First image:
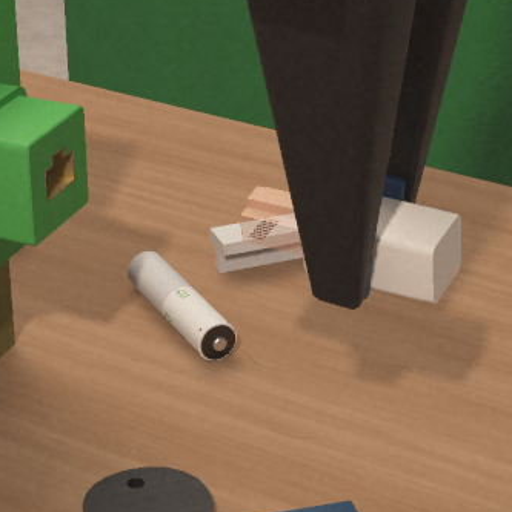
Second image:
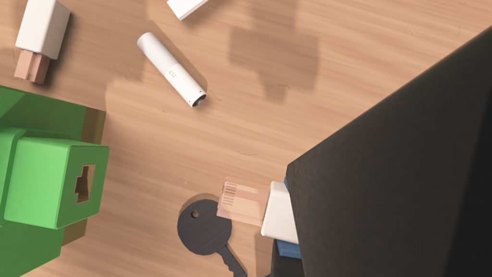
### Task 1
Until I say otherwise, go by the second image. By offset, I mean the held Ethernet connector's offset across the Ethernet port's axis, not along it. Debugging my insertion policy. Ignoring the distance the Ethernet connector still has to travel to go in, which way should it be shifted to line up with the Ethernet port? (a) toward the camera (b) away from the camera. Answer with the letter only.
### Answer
a

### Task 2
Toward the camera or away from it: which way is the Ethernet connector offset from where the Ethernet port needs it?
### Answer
Away

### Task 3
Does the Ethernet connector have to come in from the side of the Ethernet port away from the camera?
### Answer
Yes

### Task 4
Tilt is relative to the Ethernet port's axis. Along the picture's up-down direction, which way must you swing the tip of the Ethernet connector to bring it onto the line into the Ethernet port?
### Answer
Downward

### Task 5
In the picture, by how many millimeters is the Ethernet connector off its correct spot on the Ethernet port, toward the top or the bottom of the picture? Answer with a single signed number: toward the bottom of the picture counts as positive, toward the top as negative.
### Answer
-4 mm
